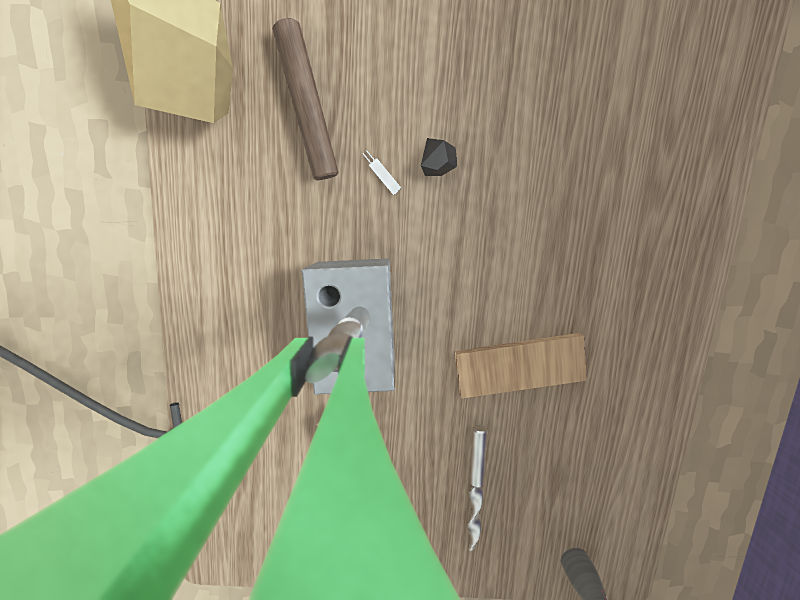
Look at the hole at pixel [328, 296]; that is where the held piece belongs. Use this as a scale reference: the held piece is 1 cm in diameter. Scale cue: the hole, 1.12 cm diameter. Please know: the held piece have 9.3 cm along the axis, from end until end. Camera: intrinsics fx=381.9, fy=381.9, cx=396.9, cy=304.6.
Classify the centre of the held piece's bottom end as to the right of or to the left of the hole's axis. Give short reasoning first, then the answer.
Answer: Leading end at (359, 316), hole at (328, 296)
Gap along the axis ≈ 18.2 mm
Pushed straight in, it lands at (363, 308)
Its miss has a component of 34.0 px to the right
Scale that way ≈ 1.92 px/mm
Offset = 34.0 / 1.92 = 17.7 mm
Answer: right

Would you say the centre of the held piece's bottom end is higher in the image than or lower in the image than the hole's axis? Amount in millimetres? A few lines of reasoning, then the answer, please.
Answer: Leading end at (359, 316), hole at (328, 296)
Gap along the axis ≈ 18.2 mm
Pushed straight in, it lands at (363, 308)
Its miss has a component of 11.8 px toward the bottom of the picture
Scale that way ≈ 1.88 px/mm
Offset = 11.8 / 1.88 = 6.3 mm
Answer: lower, 6.3 mm

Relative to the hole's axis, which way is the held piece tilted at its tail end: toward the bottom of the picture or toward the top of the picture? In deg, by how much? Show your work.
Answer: Leading end at (359, 316)
50 mm back along its center line: (346, 335)
If it were straight, that would be at (346, 351)
The difference has a component of 15.7 px toward the top of the picture
At about 2.76 px/mm, that's 15.7 / 2.76 = 5.7 mm
Its tail end leans asin(5.7 / 50) = 7° that way, so its leading end points toward the bottom of the picture
Answer: up, 7 degrees
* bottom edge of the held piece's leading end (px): (359, 325)
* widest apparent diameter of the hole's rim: 22 px
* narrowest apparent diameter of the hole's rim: 21 px
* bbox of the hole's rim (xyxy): [318, 286, 339, 307]
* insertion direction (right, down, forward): [0.00, -0.21, 0.98]
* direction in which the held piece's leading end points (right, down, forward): [0.00, -0.10, 1.00]
